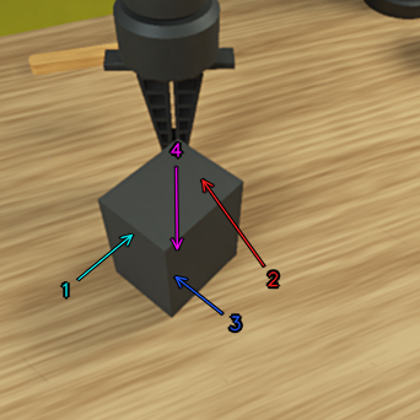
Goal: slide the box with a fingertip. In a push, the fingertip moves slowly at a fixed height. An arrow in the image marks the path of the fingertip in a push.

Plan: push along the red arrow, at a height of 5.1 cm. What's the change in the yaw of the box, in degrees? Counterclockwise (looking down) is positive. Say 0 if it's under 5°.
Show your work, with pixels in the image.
The push goes from (263, 265) to (202, 180).
In the image, it goes mostly up.
The center of mass is at (174, 230). Projected to the push's height, it's at (174, 222).
The push's line passes right of the center of mass.
Pushing up, right of the center of mass, turns it counterclockwise.
Answer: 50
